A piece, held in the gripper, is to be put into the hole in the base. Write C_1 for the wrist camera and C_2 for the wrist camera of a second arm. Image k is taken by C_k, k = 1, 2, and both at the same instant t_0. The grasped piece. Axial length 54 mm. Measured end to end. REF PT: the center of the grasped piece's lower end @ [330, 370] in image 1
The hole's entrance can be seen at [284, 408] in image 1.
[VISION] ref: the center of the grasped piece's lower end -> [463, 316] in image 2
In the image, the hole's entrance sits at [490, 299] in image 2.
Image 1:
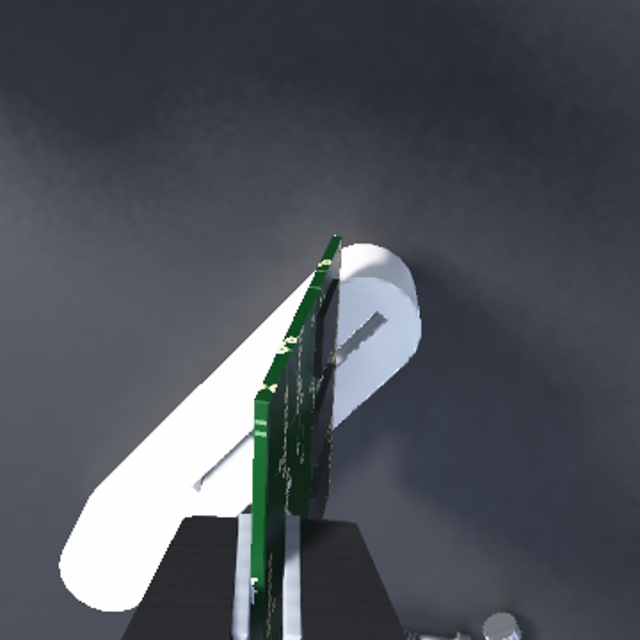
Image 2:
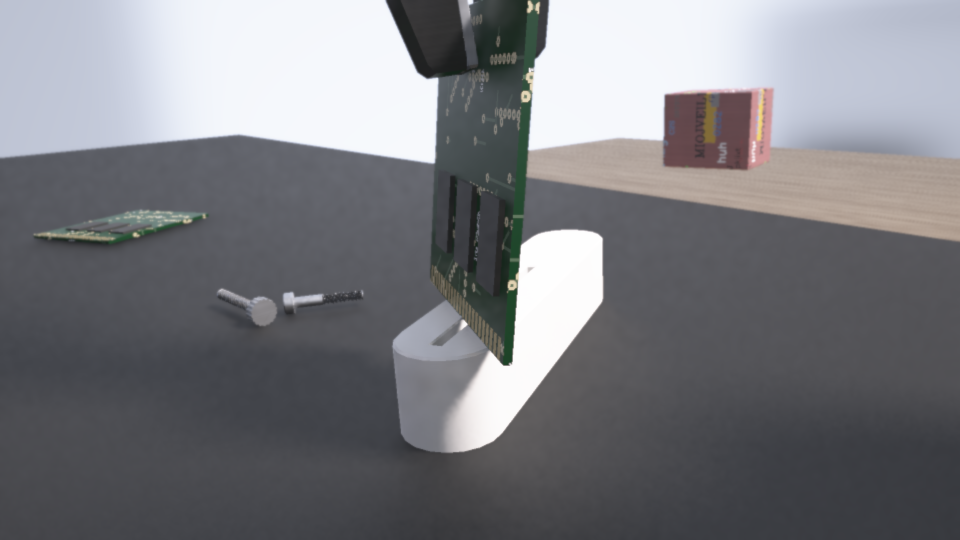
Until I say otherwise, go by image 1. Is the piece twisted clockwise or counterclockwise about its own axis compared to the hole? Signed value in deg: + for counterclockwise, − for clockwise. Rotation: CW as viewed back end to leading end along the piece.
40
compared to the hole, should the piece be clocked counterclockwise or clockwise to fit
clockwise
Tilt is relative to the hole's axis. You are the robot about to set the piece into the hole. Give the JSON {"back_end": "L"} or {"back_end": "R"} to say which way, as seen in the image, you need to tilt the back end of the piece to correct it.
{"back_end": "R"}
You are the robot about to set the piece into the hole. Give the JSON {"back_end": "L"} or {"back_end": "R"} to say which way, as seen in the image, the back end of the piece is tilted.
{"back_end": "L"}
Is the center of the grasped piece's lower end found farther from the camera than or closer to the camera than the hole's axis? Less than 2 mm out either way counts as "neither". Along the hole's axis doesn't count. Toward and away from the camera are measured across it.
closer
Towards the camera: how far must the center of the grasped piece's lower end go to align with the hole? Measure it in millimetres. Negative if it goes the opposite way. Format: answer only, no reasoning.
-8.6
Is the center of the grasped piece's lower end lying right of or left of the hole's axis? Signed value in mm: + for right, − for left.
7.2
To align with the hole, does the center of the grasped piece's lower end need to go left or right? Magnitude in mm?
7.2 mm left
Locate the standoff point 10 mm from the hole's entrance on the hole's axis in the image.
[278, 440]
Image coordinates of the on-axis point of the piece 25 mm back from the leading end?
[304, 452]
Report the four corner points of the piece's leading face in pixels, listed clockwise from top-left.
[332, 237], [342, 238], [329, 490], [320, 489]
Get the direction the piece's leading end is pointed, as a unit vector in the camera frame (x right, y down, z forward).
[0.22, -0.28, 0.93]
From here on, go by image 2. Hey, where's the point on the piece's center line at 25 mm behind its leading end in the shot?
[471, 179]
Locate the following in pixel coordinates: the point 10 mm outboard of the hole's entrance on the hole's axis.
[488, 249]
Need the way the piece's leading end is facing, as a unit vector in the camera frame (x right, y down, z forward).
[-0.06, 0.97, 0.26]
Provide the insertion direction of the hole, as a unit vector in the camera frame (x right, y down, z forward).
[0.06, 0.96, 0.28]
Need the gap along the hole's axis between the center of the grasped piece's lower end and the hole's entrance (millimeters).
0.3
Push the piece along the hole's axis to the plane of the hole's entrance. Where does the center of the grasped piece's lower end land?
[464, 318]
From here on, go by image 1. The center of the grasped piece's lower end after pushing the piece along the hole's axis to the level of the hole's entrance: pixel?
[331, 369]
